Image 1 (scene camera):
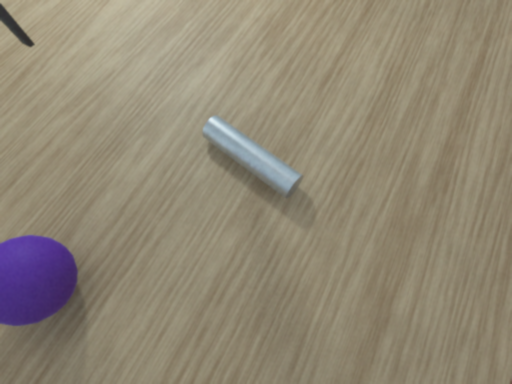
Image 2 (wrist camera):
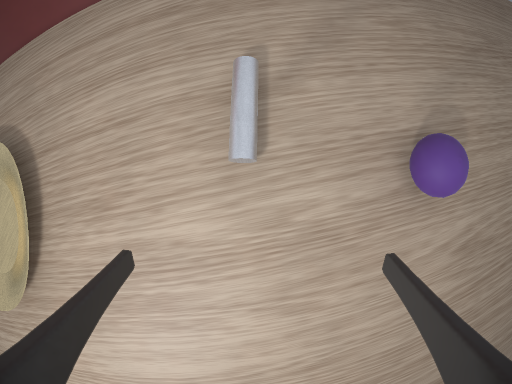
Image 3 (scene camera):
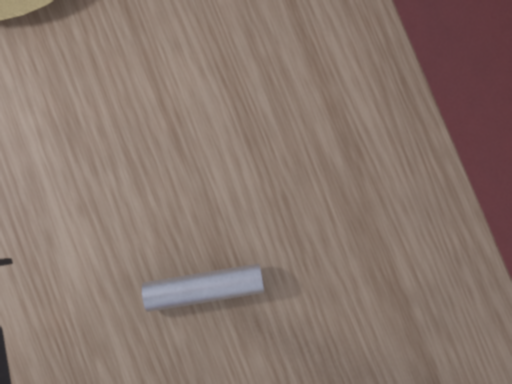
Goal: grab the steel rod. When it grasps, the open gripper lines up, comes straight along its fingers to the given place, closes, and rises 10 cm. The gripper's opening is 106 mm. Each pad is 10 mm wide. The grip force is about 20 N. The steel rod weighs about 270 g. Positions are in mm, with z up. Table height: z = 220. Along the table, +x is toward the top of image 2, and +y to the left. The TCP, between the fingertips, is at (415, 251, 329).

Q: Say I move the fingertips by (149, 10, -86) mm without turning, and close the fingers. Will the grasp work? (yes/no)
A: no
